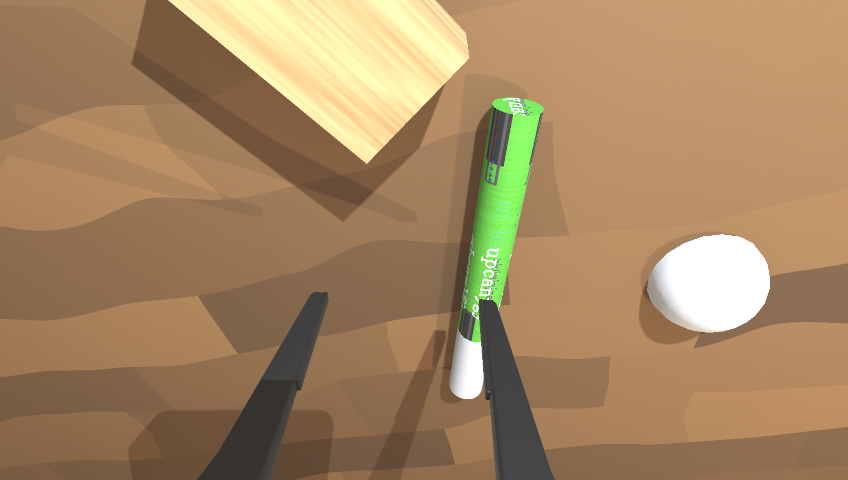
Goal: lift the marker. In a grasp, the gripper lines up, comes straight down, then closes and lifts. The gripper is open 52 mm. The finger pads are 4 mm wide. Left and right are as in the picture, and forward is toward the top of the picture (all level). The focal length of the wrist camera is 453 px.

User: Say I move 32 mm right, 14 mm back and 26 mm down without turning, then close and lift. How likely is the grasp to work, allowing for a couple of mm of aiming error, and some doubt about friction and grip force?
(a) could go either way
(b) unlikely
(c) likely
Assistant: c

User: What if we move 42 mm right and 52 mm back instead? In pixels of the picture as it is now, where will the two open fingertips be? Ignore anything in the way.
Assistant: (446, 393) and (573, 399)

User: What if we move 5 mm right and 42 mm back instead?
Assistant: (354, 373) and (484, 380)

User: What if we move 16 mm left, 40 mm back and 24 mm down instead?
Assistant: (314, 323) and (431, 328)

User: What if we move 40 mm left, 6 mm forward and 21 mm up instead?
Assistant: (179, 325) and (349, 333)

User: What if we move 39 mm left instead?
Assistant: (217, 292) and (365, 299)

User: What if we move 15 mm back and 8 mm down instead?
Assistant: (337, 310) and (474, 316)

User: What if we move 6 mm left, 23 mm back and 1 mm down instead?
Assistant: (320, 337) and (457, 343)
